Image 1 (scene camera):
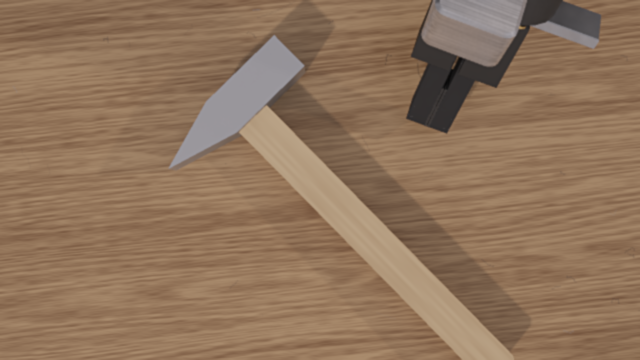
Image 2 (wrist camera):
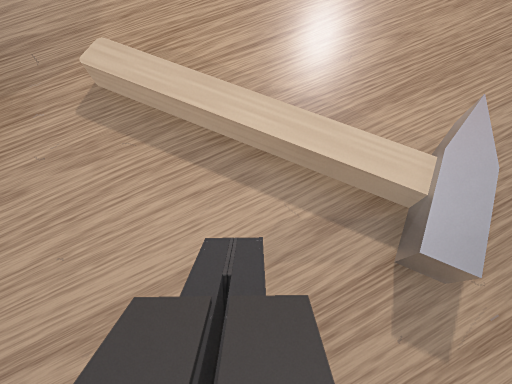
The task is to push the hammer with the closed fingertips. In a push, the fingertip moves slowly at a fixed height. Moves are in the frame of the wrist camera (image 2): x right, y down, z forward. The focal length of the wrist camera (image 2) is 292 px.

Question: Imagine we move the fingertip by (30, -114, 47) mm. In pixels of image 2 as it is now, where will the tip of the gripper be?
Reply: (291, 45)

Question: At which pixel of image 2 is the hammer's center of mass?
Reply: (420, 184)

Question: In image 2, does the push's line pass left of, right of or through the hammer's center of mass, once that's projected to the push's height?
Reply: Left of it

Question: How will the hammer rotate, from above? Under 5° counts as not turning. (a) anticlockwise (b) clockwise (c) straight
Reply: b

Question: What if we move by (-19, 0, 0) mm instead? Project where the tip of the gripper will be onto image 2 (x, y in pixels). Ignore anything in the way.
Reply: (190, 256)

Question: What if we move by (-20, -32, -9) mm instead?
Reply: (182, 179)
